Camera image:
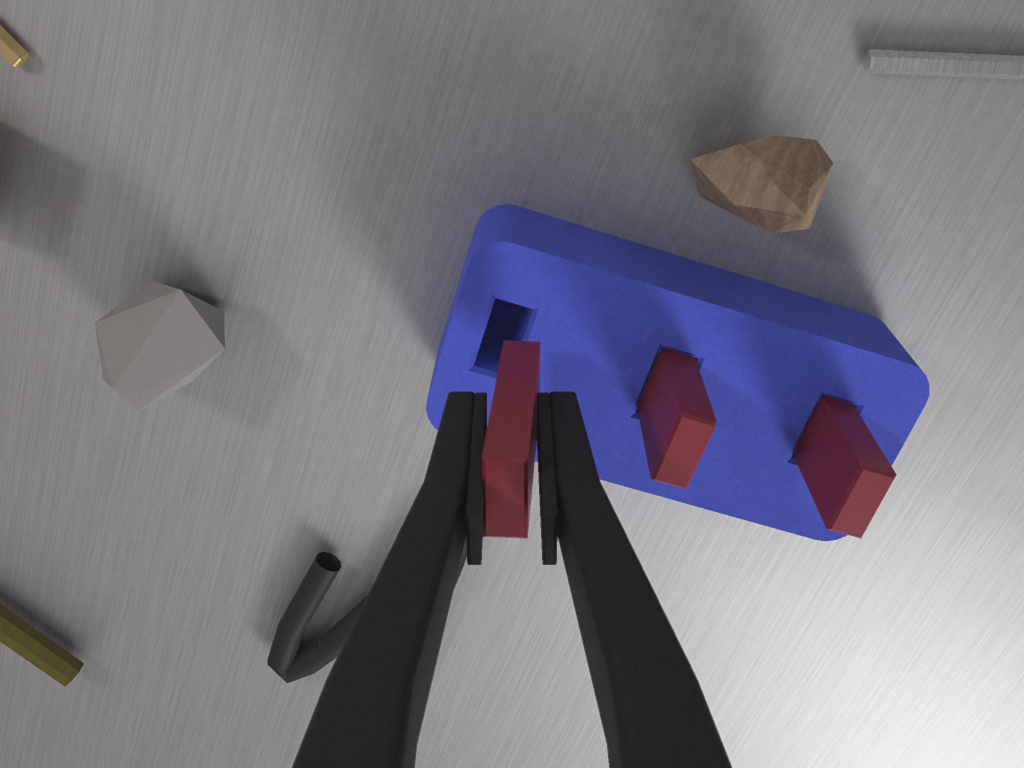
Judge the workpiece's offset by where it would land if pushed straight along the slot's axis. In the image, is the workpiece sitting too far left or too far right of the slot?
Right
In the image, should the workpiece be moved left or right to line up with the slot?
Left
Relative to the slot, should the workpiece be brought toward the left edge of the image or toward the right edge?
It should be brought toward the left edge.
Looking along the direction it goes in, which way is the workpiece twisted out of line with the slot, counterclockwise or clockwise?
It's twisted 17° counterclockwise out of line.
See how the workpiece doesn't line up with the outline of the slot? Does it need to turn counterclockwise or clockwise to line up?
clockwise
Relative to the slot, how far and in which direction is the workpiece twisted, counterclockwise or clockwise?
It's twisted 17° counterclockwise.
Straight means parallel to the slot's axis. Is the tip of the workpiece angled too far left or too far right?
Too far right
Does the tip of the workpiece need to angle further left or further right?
Further left
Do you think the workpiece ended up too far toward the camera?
No
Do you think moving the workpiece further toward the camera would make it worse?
No
